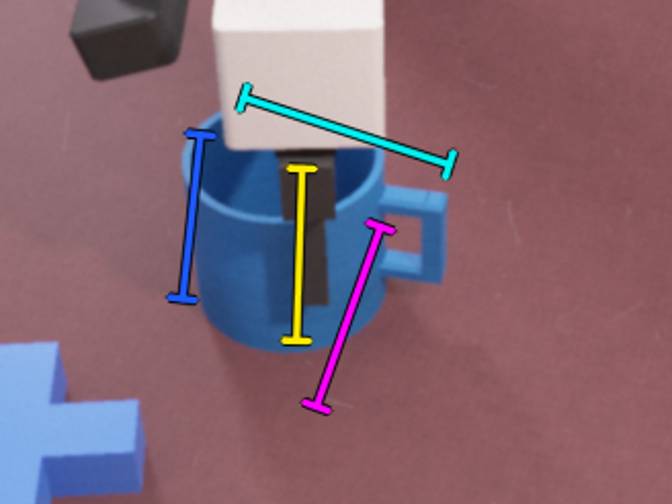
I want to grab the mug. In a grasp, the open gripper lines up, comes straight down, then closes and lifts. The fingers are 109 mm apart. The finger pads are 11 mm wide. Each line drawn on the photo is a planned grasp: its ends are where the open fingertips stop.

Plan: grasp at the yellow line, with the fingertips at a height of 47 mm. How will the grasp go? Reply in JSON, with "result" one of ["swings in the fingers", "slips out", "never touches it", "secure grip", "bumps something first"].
{"result": "secure grip"}
